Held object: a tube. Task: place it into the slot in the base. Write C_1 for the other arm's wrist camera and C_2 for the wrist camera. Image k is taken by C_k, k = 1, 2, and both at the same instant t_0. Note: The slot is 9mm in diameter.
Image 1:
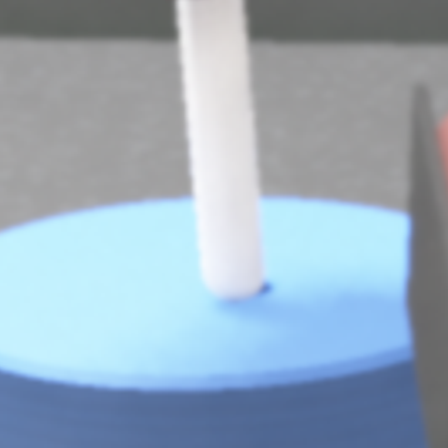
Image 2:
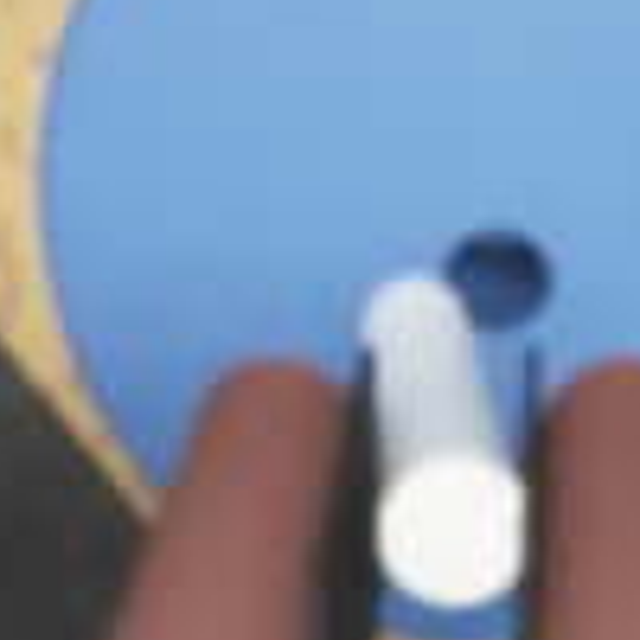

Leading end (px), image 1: (237, 301)
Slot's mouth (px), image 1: (242, 285)
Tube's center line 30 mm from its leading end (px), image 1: (217, 80)
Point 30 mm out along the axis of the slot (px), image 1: (235, 73)
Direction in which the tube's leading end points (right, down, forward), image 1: [0.09, 0.99, 0.11]
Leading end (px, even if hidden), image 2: (412, 318)
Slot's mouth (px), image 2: (497, 283)
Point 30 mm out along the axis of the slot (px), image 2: (501, 414)
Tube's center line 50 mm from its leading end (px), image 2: (449, 500)
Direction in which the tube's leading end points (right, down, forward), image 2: [-0.12, -0.25, 0.96]
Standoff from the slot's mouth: 0.3 mm
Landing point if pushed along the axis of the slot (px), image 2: (412, 317)
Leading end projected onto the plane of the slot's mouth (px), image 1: (237, 303)
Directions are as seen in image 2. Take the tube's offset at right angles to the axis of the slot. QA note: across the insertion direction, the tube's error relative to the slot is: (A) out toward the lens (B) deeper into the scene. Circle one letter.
B
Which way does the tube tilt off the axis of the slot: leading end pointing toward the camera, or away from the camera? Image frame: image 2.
Away
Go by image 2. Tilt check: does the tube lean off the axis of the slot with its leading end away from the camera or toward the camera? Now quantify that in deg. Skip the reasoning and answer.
Away, 6°
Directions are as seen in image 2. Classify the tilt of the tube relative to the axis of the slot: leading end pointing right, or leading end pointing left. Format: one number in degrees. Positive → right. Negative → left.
-4
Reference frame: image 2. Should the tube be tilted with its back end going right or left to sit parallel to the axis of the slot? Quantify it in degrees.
Left, 4°
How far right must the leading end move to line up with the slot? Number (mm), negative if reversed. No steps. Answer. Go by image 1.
0.8
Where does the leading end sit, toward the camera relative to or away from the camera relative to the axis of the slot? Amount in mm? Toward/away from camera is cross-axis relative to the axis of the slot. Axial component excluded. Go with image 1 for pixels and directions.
Toward, 7.6 mm
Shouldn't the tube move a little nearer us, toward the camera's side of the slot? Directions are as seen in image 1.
No
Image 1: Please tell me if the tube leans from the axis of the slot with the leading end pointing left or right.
Right
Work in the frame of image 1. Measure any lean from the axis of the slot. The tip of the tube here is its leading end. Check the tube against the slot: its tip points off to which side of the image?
Right
